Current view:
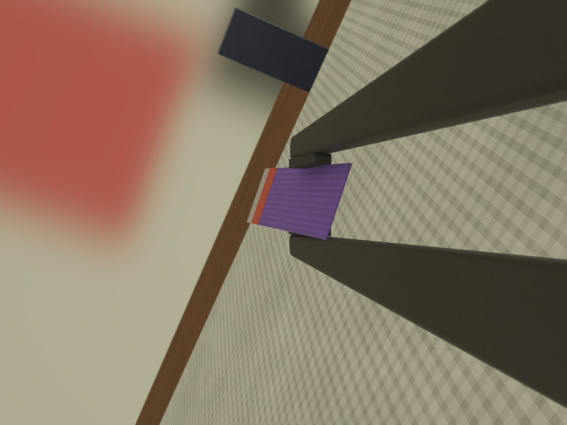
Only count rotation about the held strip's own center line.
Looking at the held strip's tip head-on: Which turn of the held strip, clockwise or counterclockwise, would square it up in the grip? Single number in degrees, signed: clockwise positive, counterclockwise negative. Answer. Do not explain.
19
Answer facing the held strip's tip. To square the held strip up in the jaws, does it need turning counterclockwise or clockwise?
clockwise
